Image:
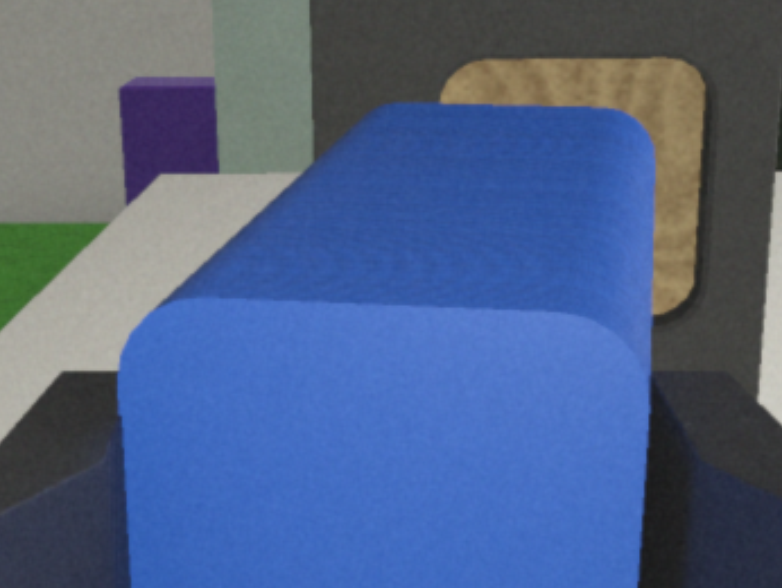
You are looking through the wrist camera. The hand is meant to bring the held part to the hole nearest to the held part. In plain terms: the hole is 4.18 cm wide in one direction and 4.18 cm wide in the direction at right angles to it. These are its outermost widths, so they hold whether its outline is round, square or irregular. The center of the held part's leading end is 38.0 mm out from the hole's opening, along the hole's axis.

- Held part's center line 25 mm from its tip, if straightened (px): (497, 303)

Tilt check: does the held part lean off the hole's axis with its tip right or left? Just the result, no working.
Right

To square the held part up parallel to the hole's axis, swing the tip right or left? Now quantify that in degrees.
6 deg left
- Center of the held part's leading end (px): (495, 259)
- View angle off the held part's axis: 14 deg
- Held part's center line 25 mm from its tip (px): (477, 304)
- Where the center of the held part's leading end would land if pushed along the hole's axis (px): (493, 205)
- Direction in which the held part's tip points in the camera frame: [0.17, -0.37, 0.91]

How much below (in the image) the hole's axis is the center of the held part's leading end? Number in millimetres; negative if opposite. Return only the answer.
1.4
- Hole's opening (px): (572, 197)
